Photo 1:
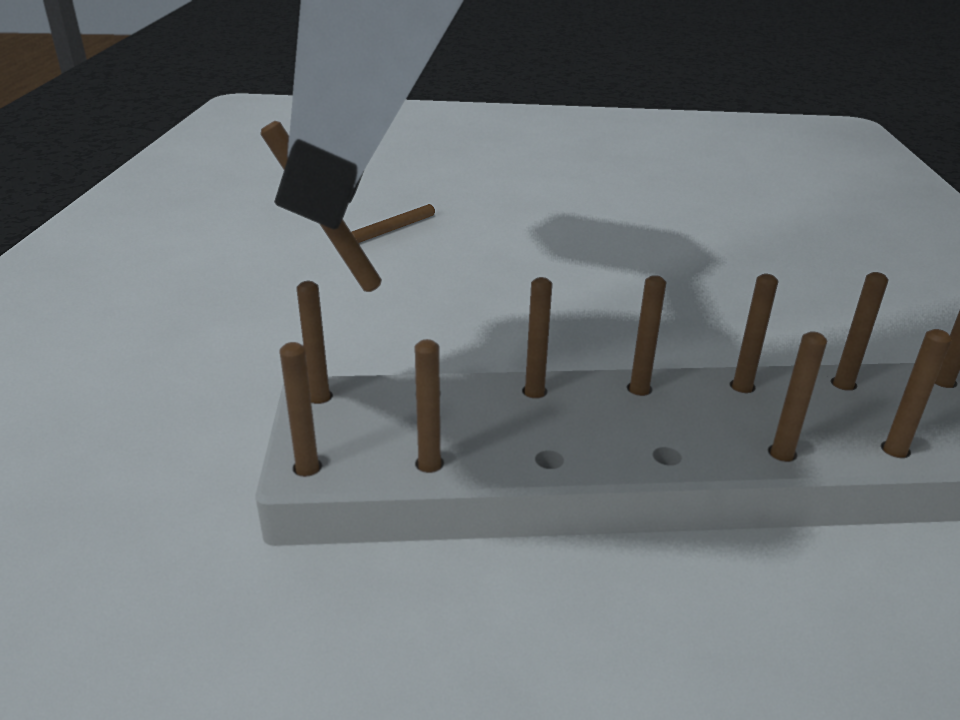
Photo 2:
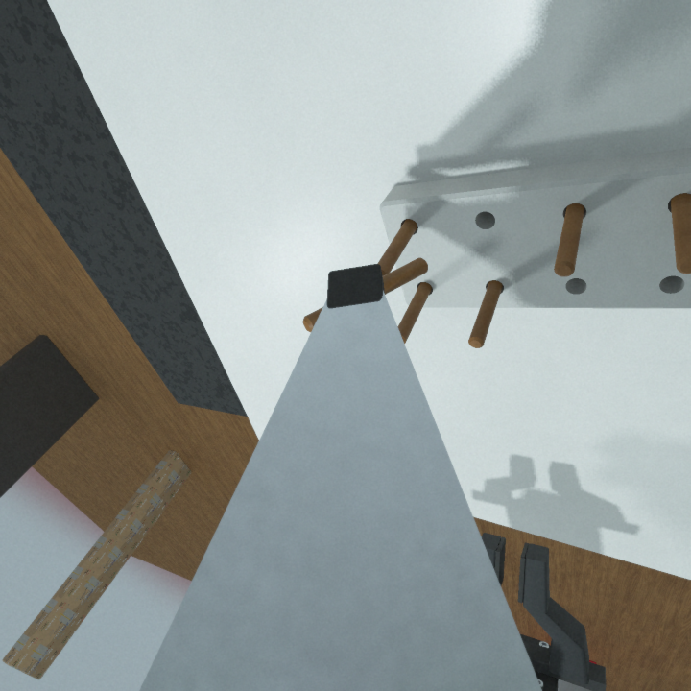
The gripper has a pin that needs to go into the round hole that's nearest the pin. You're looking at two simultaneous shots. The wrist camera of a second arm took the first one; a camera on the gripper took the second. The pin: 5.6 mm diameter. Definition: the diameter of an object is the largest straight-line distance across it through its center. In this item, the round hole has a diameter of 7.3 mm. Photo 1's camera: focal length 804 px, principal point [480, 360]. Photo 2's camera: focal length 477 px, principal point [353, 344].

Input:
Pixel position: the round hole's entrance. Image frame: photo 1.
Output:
[428, 393]
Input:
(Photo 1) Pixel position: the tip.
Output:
[374, 288]
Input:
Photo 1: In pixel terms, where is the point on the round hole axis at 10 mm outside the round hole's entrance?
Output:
[427, 363]
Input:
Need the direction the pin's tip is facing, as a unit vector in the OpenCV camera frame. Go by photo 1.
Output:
[0.48, 0.78, 0.39]
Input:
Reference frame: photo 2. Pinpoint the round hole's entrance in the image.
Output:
[485, 220]
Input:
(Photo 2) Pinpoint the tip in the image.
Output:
[424, 264]
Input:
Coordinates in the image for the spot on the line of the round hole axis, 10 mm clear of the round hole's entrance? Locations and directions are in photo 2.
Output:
[479, 234]
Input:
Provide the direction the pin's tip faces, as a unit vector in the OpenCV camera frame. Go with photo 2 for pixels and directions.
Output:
[0.80, -0.45, 0.39]
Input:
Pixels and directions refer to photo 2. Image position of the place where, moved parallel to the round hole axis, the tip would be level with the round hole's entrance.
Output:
[449, 217]
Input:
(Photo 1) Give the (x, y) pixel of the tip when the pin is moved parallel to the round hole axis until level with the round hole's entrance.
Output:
[380, 389]
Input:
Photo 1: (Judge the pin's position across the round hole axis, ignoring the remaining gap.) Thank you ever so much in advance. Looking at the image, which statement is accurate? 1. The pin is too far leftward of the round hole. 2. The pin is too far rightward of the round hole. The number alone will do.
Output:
1
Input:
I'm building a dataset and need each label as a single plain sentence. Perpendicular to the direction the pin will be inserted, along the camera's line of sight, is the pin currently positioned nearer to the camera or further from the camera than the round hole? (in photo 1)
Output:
It is positioned further from the camera.
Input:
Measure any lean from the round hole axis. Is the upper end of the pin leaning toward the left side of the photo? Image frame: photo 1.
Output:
Yes
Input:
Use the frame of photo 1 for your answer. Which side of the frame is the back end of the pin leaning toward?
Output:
Left
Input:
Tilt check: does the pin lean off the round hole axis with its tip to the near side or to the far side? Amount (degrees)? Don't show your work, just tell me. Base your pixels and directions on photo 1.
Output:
Near side, 9°
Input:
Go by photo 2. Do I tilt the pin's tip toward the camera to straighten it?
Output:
No.
